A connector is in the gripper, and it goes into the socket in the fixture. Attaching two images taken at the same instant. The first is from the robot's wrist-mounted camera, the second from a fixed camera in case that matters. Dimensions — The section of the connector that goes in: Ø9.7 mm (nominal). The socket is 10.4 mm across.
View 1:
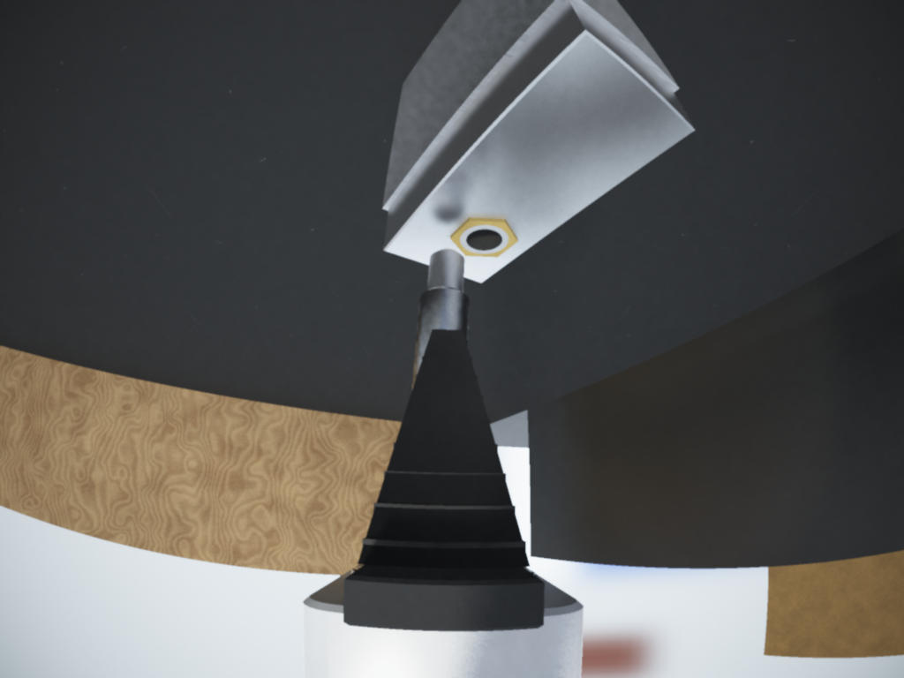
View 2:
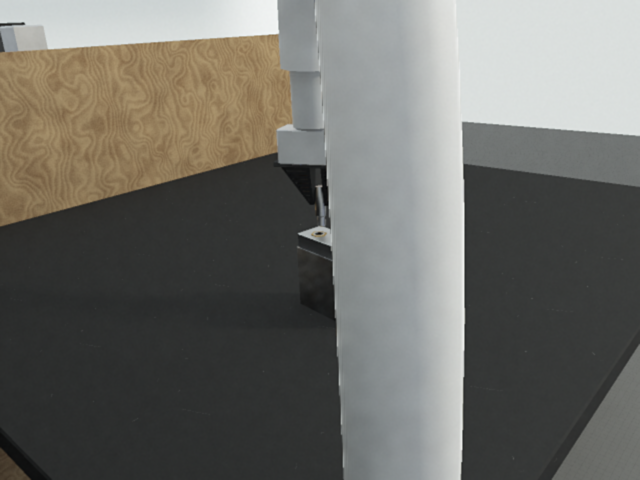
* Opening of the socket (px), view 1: [484, 240]
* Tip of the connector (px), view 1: [447, 255]
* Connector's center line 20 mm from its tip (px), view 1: [443, 320]
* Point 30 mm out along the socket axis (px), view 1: [487, 335]
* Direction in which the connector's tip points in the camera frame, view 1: [0.05, -0.93, 0.36]
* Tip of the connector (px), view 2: [321, 226]
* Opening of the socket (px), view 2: [319, 233]
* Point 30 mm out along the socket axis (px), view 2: [317, 209]
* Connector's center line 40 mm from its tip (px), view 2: [319, 194]
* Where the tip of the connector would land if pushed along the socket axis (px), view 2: [321, 230]
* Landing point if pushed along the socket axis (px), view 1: [447, 238]

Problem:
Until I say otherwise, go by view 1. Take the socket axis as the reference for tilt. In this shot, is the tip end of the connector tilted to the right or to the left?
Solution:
It's tilted to the right.

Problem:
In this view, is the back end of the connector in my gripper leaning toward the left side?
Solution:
Yes

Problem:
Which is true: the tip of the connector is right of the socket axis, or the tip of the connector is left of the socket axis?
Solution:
Left

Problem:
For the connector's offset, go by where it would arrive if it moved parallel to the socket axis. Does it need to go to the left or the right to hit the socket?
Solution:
right
